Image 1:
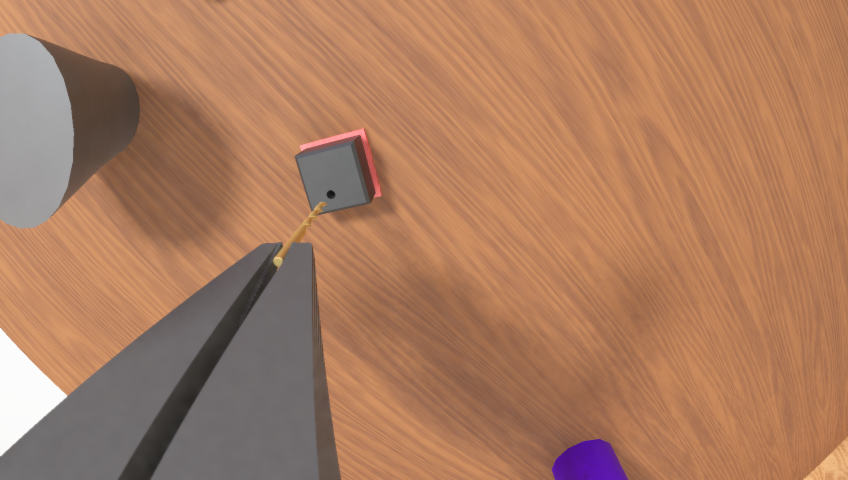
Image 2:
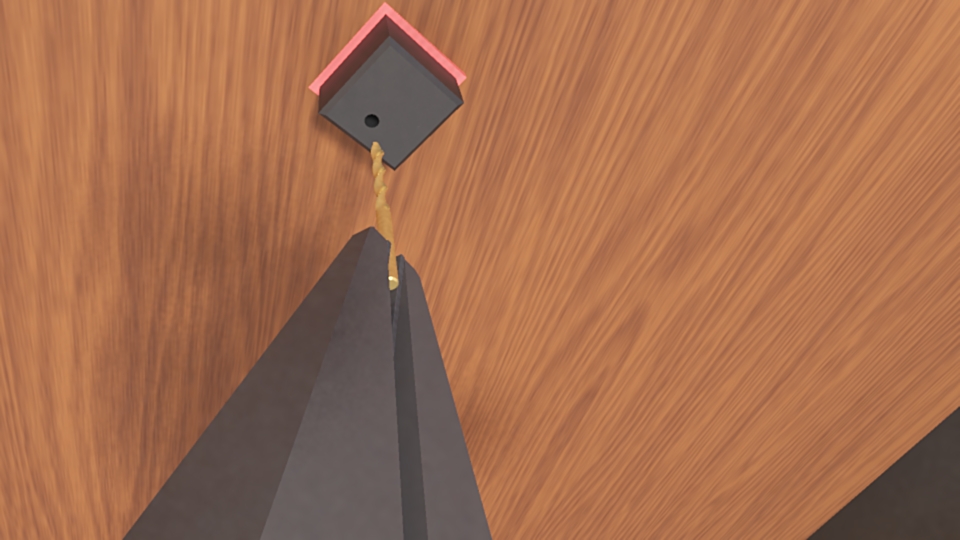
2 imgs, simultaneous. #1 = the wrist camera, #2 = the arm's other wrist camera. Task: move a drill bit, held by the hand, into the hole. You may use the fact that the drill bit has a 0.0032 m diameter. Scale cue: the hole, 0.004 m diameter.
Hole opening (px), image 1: [330, 194]
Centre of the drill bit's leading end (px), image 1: [323, 203]
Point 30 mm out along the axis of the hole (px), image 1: [312, 218]
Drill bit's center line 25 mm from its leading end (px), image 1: [305, 226]
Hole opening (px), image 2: [371, 121]
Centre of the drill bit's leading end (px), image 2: [377, 147]
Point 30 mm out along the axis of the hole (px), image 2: [377, 179]
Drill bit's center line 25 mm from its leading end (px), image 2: [382, 201]
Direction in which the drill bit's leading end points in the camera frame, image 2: [-0.16, -0.62, 0.76]
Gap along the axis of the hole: 14.4 mm
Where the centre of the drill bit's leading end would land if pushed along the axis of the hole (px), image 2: [374, 120]
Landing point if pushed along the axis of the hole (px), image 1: [331, 193]
